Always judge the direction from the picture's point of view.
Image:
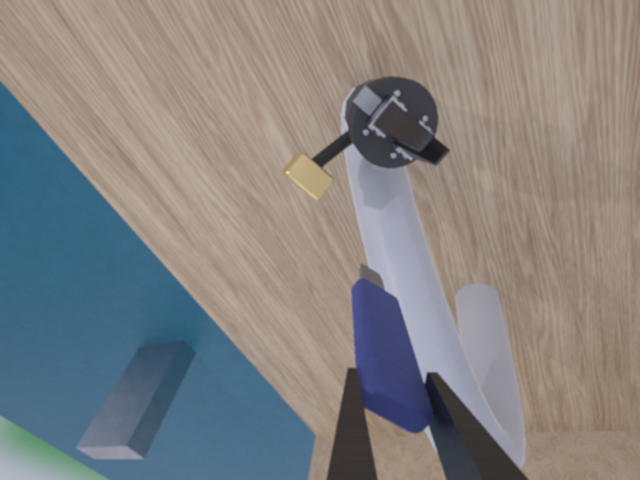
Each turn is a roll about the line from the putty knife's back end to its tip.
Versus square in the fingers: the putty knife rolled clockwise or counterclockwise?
clockwise
